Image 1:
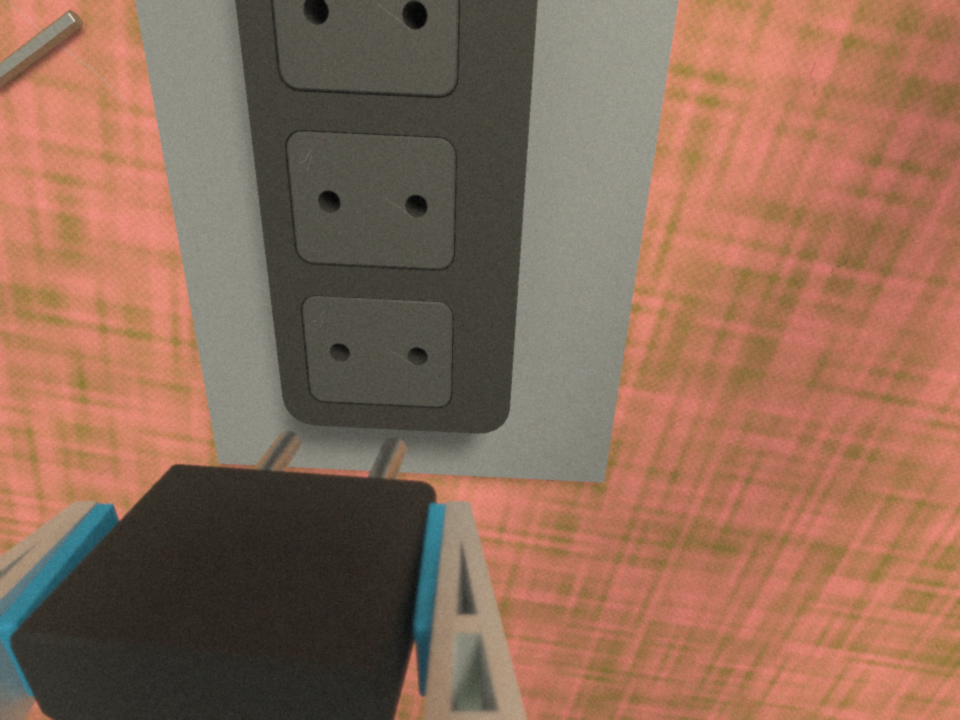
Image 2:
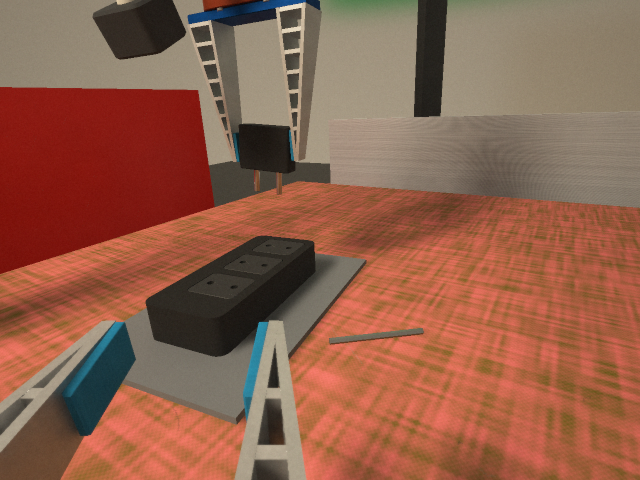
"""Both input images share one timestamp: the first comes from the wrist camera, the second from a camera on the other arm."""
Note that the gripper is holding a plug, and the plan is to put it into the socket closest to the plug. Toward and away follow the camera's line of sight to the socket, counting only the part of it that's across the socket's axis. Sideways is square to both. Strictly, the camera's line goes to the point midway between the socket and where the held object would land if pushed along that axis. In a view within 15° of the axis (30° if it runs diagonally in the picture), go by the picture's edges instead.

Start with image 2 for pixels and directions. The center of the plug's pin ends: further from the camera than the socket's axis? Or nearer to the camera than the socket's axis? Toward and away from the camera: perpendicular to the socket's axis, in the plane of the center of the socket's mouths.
Nearer
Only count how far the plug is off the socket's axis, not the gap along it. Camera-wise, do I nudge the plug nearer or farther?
farther
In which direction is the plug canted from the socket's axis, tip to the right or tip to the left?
Left
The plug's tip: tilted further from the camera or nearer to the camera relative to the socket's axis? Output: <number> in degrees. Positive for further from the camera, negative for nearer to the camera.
3
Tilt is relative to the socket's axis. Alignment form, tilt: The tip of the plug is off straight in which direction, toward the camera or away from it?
The tip is off straight by 3° away from the camera.
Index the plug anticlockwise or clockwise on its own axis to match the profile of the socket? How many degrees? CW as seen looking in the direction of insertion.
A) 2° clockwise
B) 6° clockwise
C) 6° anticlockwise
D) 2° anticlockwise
A
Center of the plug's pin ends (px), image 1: (342, 443)
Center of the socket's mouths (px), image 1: (378, 354)
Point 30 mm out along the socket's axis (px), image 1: (352, 419)
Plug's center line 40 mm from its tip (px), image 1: (236, 628)
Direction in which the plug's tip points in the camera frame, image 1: [0.11, -0.44, 0.89]
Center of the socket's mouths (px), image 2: (278, 246)
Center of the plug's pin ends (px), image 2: (268, 192)
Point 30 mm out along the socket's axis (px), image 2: (275, 211)
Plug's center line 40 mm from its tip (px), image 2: (267, 138)
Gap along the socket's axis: 46 mm
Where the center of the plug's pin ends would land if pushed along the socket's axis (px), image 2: (273, 248)
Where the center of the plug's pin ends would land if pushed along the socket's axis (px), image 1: (386, 336)
